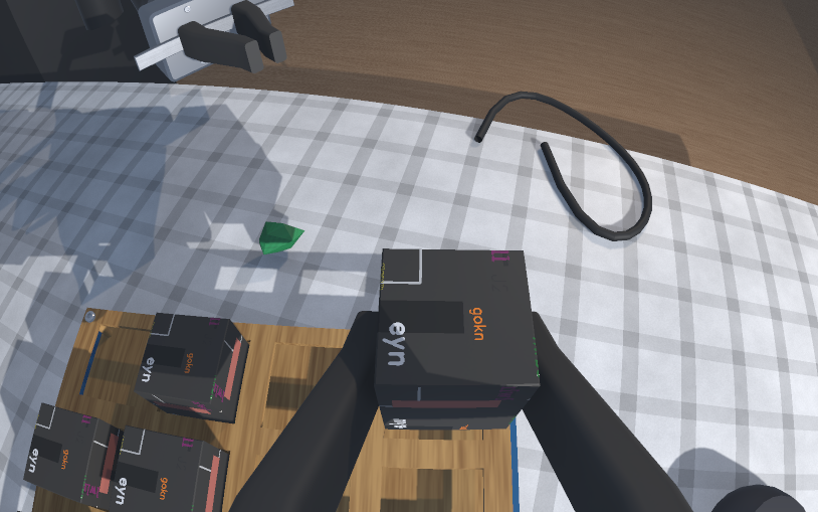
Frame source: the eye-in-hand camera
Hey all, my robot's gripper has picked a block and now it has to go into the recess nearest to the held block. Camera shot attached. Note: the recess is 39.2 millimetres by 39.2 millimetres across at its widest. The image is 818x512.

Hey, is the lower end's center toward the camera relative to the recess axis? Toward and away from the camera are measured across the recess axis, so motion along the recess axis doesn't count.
Yes
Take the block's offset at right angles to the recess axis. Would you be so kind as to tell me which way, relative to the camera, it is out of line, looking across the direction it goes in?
Toward the camera
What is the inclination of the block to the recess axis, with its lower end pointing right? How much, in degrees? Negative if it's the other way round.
-1
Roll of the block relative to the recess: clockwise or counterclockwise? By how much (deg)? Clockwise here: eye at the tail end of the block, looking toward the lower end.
Counterclockwise, 1°
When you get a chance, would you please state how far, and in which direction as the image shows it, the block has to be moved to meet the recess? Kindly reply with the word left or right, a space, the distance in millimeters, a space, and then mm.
left 3.1 mm
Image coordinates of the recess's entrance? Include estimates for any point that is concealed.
(434,393)
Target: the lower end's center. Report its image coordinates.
(445,374)
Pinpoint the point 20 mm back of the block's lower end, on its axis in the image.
(449,349)
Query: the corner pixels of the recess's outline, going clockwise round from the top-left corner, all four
(388,348), (480,350), (483,439), (383,437)
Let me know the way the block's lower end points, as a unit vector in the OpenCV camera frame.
[-0.02, 0.59, 0.81]
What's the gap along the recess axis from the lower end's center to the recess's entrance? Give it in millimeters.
43.8 mm
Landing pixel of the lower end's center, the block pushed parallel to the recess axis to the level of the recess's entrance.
(439,411)
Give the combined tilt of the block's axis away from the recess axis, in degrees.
1°
